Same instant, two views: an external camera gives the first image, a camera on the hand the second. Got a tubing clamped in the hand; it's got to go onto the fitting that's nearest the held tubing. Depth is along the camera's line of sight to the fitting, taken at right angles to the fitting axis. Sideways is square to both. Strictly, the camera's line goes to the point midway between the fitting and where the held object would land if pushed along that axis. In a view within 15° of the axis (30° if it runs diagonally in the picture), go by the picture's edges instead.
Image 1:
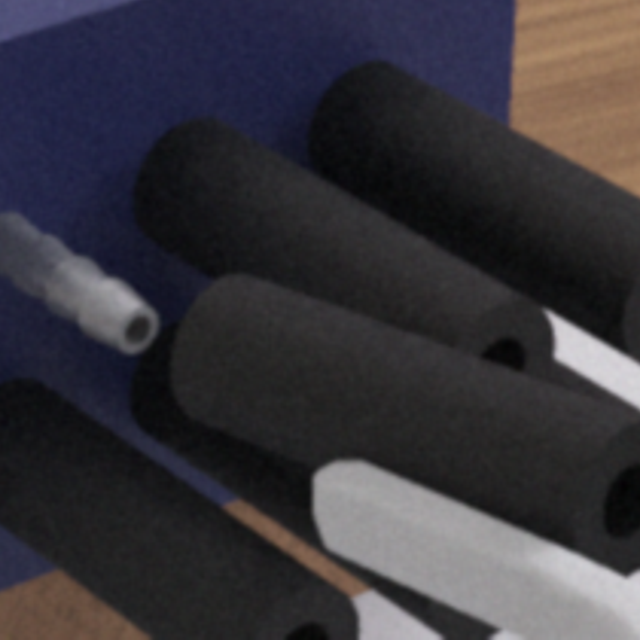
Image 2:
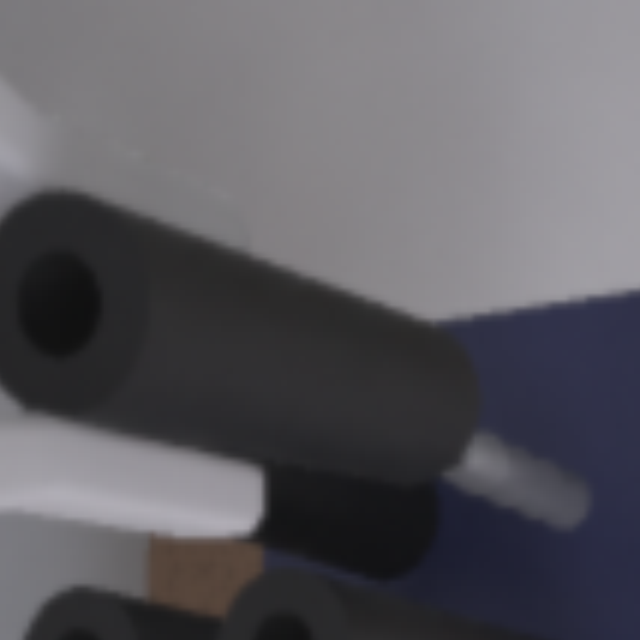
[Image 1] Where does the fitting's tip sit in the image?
(137, 330)

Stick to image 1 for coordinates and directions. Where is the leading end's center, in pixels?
(222, 347)

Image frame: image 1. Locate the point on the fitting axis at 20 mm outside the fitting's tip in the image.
(328, 455)

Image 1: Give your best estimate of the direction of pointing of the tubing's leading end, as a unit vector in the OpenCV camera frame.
[-0.64, -0.20, 0.74]

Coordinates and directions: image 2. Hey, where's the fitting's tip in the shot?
(451, 451)

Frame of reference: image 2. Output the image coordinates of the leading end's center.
(411, 403)

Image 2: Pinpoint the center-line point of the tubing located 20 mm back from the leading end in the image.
(227, 351)

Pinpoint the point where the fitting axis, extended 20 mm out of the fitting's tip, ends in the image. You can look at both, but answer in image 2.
(263, 369)

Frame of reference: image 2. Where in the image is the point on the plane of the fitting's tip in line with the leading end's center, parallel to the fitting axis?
(491, 440)

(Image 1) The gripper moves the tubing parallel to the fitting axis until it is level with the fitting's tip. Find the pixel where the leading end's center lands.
(133, 289)

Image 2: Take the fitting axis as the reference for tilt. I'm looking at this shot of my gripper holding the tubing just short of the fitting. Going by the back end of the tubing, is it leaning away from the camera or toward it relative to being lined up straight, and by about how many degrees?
Toward the camera, 8°

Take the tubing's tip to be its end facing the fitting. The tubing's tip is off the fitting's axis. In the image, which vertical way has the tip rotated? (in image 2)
Up

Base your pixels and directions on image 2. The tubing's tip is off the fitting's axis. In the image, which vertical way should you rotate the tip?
Down

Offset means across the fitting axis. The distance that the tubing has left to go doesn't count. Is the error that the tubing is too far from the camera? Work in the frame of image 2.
No

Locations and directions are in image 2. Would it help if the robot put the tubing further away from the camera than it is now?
Yes

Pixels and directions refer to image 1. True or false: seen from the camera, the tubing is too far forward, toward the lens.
True

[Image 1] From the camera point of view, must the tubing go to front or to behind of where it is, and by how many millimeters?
To behind, 2.5 mm

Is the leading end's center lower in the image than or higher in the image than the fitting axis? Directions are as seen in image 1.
Higher

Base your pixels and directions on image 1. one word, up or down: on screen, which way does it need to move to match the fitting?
down
